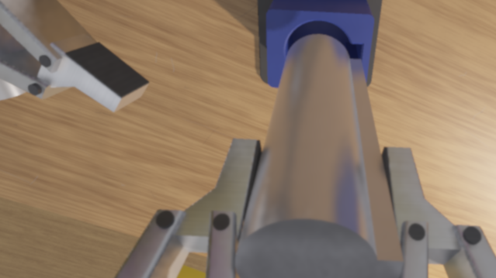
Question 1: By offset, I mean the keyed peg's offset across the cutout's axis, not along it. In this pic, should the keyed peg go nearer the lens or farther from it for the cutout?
Farther

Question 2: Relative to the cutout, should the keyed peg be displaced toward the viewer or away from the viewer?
Away from the viewer
